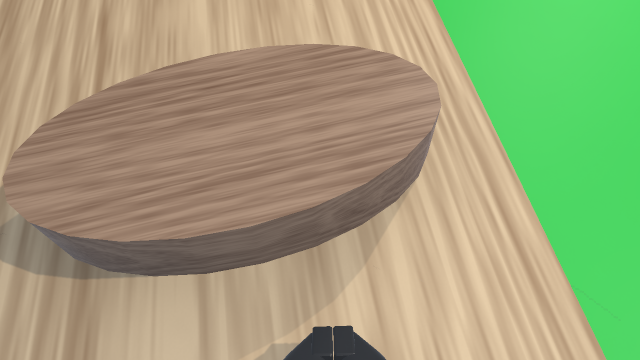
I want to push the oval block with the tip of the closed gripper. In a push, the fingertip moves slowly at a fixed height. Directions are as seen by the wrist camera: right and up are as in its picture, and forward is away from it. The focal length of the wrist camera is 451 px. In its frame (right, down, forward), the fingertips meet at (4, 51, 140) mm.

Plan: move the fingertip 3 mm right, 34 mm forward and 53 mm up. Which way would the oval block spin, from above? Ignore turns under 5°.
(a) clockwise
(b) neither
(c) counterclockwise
c
